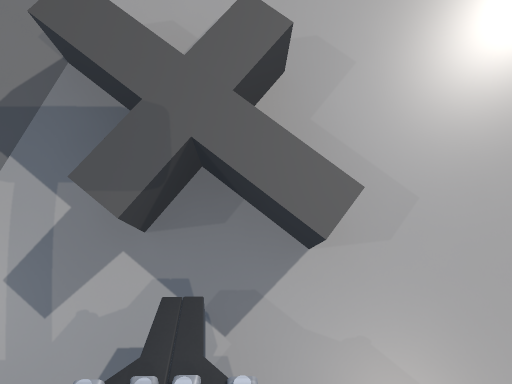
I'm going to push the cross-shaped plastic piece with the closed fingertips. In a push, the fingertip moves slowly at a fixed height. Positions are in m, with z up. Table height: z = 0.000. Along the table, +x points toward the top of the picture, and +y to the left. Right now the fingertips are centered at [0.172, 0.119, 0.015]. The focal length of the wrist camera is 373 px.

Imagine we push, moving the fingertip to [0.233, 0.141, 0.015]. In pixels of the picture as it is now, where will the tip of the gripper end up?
[133, 138]

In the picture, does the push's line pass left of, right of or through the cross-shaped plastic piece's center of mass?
Left of it

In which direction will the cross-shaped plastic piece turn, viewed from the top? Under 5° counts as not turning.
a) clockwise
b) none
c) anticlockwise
a

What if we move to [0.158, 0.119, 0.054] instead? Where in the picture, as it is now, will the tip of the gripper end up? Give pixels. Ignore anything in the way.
[154, 376]
